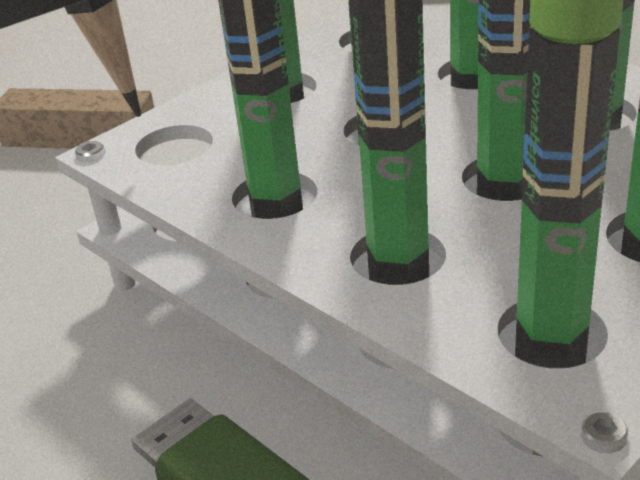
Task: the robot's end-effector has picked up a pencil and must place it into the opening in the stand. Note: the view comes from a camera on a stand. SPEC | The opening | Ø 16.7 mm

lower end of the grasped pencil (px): [138, 115]
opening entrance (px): [173, 144]
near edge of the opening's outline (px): [178, 163]
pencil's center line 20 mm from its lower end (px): [103, 29]
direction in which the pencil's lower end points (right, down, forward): [0.22, 0.74, 0.63]
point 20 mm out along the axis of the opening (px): [156, 58]
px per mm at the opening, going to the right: 4.7
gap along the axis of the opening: 10 mm
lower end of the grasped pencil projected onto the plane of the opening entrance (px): [148, 157]
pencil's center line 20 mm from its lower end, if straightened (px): [118, 23]
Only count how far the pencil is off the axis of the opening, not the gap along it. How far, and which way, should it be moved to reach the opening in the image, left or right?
6 mm right
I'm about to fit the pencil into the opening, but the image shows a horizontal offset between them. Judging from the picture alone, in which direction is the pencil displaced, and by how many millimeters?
Left, 6 mm.
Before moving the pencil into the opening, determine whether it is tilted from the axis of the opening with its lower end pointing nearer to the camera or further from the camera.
further
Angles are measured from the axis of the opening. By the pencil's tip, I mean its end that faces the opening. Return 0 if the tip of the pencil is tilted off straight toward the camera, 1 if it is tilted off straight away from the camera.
1
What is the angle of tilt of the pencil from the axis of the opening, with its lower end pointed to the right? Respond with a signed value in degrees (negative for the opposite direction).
9
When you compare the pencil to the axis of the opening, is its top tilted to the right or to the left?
left
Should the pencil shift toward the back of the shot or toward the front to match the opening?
Toward the back
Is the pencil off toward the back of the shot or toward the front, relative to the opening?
Toward the front
